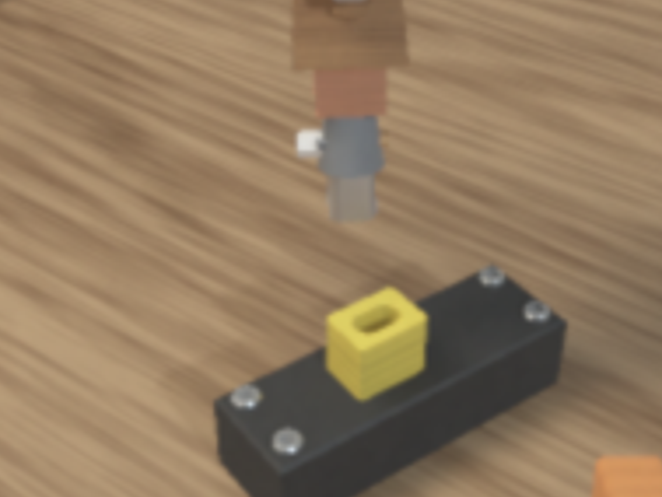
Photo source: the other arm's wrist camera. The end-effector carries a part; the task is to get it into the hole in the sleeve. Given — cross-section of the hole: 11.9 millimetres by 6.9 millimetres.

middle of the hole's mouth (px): [377, 318]
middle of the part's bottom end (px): [352, 216]
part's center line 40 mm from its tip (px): [348, 43]
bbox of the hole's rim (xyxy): [352, 303, 401, 332]
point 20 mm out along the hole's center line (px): [379, 247]
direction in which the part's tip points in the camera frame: [0.02, 0.85, 0.53]
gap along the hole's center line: 19 mm
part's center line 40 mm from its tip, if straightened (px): [354, 55]
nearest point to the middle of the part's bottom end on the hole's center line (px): [379, 250]
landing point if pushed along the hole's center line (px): [351, 282]
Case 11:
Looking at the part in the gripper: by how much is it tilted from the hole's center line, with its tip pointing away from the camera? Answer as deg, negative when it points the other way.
-8
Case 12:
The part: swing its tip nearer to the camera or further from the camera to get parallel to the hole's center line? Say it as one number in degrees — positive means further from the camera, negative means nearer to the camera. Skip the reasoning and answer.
+8
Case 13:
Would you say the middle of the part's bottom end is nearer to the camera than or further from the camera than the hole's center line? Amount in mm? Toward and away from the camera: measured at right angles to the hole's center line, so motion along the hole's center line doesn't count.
further, 12 mm
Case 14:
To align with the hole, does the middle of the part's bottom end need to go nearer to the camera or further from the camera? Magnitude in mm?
nearer, 12 mm
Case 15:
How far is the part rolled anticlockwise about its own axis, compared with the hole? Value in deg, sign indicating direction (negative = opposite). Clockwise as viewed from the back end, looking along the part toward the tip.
-33
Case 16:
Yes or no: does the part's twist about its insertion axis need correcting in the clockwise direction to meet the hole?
No
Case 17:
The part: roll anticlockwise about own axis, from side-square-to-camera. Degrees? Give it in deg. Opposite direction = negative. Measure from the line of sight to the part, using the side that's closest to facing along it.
+3
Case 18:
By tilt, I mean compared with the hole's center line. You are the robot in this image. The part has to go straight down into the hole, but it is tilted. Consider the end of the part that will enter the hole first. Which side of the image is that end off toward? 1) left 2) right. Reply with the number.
2
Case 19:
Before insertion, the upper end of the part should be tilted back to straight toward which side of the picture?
Right
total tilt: 8°
